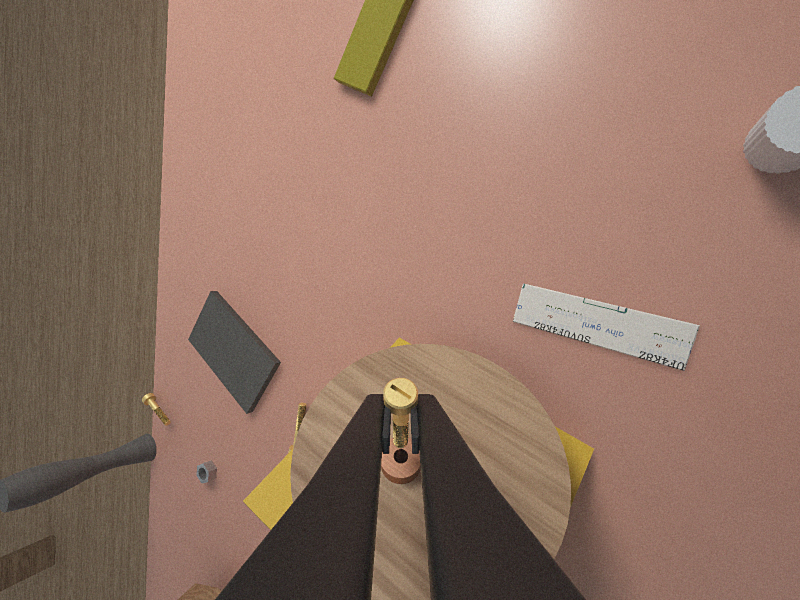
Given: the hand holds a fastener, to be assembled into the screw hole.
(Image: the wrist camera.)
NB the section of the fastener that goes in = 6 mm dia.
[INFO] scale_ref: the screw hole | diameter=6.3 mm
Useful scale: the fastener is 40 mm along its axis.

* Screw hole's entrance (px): (400, 456)
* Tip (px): (400, 441)
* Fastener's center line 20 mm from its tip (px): (400, 418)
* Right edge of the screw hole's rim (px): (408, 456)
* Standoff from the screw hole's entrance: 13.8 mm
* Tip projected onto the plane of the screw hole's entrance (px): (400, 456)
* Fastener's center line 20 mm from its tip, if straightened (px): (400, 416)
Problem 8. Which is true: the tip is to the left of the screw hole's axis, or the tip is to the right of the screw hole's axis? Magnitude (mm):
0.0 mm
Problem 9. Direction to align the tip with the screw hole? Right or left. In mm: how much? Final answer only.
0.0 mm
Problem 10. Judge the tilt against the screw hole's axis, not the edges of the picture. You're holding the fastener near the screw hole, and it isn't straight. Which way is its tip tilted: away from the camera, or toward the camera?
away
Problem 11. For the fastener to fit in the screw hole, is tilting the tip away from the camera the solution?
No
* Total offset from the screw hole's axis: 0.1 mm
